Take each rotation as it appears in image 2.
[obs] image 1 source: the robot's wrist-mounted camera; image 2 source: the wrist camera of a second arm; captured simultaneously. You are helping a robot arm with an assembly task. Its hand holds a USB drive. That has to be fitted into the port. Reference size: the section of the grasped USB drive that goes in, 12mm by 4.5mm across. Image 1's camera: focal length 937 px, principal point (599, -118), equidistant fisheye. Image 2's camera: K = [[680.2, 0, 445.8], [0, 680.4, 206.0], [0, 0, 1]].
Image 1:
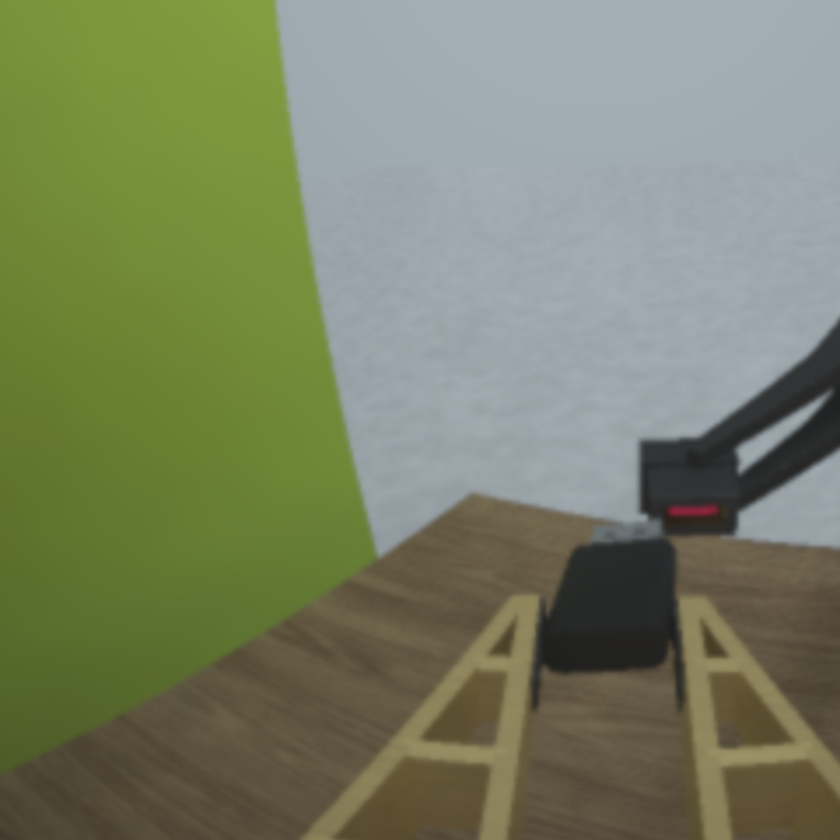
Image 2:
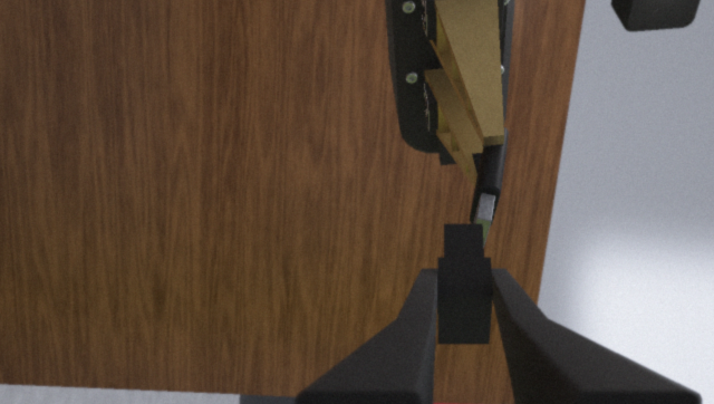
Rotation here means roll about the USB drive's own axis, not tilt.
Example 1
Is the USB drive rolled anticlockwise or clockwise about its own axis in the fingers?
clockwise
